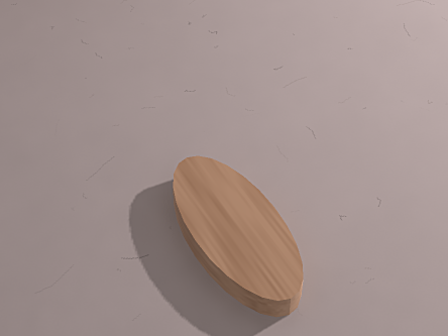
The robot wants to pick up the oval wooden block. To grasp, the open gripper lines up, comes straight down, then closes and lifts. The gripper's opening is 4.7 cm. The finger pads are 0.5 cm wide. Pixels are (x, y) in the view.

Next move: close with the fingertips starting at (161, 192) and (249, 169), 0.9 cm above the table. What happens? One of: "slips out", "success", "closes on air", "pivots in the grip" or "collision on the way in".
success
